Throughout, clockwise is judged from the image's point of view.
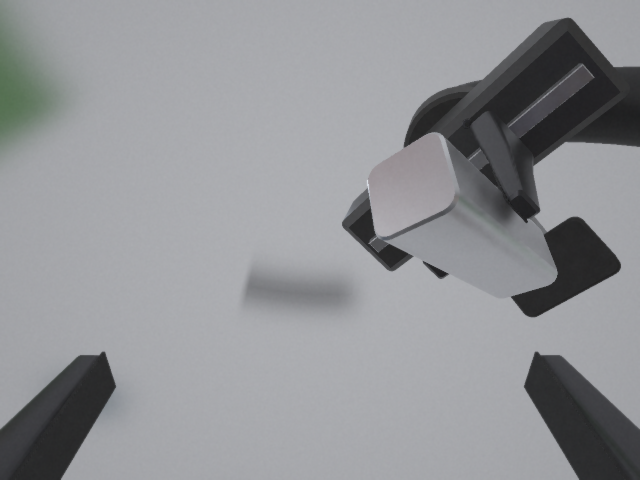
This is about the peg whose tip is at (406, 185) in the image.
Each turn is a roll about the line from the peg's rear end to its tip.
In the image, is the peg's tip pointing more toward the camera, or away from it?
toward

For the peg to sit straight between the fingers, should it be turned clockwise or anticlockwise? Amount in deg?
anticlockwise, 14 degrees

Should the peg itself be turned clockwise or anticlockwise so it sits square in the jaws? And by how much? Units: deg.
anticlockwise, 14 degrees
